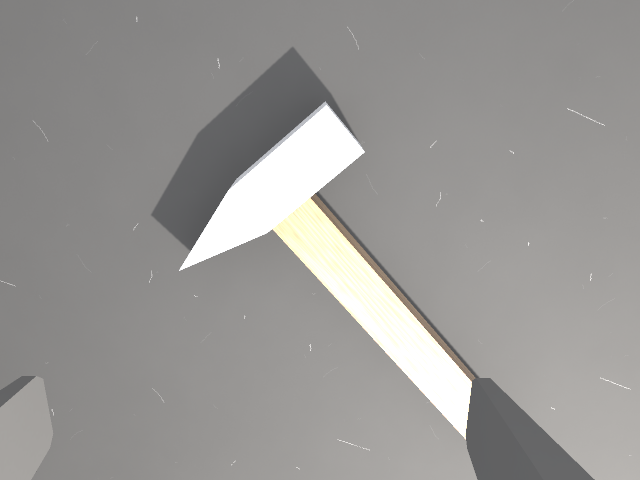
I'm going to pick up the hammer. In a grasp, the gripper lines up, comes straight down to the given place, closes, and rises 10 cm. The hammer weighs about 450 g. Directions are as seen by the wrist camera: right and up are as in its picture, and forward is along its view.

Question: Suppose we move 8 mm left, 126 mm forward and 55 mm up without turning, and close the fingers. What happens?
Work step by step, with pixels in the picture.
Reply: Open fingertips: (182, 185) and (365, 187)
Their height above the table: 28 mm
Way in: clear.
Between the pads: nothing. They close 3 mm short of it.
Answer: The fingers miss it, and close on air.

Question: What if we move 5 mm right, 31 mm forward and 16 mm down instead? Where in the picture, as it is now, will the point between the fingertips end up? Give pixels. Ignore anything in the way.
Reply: (293, 431)

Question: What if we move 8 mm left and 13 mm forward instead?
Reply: (229, 387)

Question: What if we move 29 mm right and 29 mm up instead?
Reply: (413, 251)
